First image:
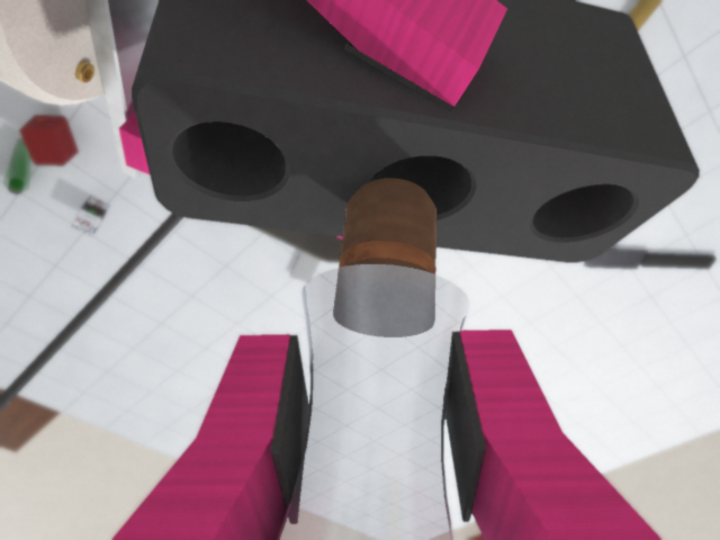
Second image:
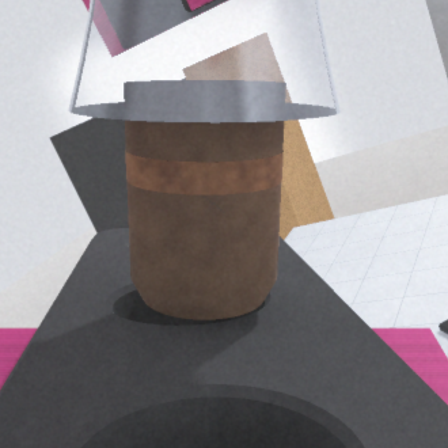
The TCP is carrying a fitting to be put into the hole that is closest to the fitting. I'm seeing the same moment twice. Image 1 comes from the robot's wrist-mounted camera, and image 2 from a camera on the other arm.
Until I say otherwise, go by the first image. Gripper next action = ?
Tilt the fitting's rear end 5.8° to the right, pivoting on its leading end. Move the fitting 6.2 mm to the right. Then slide it straight in.

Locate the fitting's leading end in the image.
[391, 202]

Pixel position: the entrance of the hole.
[420, 192]

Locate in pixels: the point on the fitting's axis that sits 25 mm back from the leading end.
[384, 311]

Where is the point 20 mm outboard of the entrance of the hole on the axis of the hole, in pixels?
[427, 276]

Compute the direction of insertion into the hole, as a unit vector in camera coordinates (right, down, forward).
[-0.01, -0.88, 0.47]

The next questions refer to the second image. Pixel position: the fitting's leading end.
[203, 293]

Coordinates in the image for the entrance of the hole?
[188, 296]

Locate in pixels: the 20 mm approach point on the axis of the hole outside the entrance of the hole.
[183, 154]

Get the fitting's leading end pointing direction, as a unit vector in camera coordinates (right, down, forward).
[0.00, 0.95, 0.31]

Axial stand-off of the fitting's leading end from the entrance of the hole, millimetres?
2.2 mm

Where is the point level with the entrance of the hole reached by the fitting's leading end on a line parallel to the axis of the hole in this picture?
[204, 309]

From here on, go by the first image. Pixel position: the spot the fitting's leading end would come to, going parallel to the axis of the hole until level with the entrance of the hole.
[391, 194]
